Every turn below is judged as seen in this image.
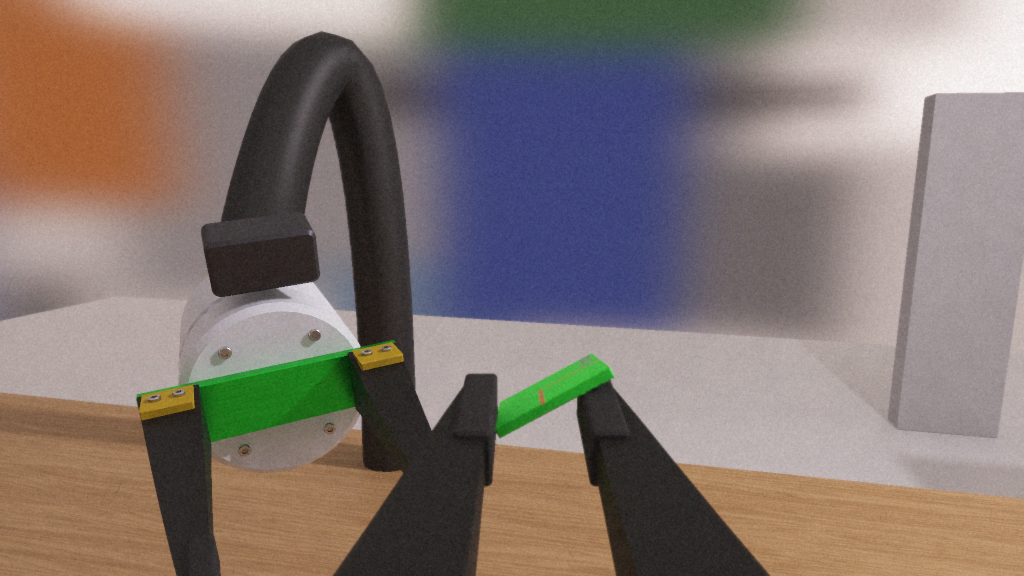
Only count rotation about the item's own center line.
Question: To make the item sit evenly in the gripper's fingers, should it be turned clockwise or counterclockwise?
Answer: Clockwise

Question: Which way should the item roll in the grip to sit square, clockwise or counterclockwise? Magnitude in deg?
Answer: 28.1° clockwise

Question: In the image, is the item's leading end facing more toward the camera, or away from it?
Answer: Away
